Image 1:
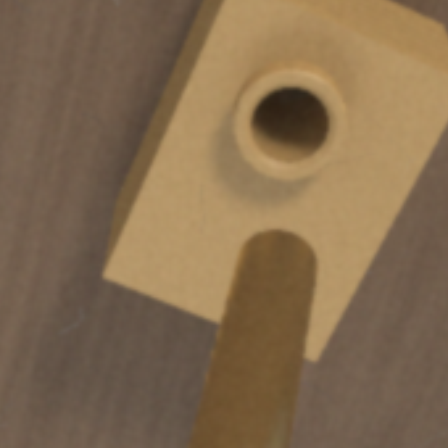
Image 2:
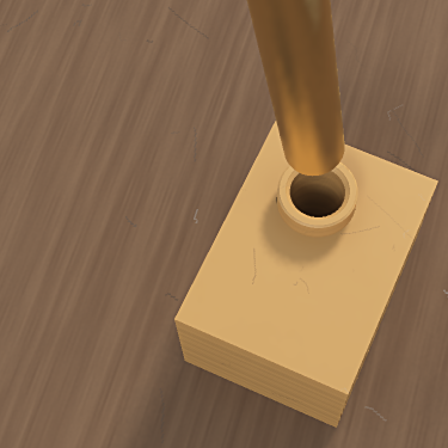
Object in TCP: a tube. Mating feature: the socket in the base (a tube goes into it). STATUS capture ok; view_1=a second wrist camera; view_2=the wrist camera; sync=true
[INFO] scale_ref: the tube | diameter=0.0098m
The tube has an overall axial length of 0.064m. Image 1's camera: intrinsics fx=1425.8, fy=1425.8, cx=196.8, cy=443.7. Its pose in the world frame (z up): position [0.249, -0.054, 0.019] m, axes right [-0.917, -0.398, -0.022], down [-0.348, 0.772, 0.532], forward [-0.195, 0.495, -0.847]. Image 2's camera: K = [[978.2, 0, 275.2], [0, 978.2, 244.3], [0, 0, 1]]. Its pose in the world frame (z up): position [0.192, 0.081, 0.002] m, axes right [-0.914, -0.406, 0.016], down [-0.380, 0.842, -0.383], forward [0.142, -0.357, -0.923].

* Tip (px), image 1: [277, 266]
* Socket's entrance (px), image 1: [290, 127]
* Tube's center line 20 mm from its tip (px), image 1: [258, 355]
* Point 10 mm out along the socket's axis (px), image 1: [292, 154]
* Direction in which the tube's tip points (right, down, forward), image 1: [0.15, -0.58, 0.80]
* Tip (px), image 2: [314, 147]
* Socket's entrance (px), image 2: [317, 190]
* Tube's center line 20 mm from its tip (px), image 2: [304, 88]
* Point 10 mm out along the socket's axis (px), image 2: [320, 166]
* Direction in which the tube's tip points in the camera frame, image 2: [0.11, 0.32, 0.94]
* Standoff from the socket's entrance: 29 mm
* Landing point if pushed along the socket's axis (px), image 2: [305, 222]
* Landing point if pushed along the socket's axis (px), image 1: [271, 174]

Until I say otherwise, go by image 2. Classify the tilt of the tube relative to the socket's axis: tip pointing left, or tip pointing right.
Right

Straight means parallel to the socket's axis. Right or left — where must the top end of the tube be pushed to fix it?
It must be pushed to the right.

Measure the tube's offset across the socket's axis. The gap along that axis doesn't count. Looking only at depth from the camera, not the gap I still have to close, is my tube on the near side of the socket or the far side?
It's on the near side.

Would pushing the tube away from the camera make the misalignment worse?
No

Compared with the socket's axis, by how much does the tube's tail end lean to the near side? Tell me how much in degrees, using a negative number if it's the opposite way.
4

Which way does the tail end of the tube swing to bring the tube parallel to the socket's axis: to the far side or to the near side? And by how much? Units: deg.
4 degrees to the far side
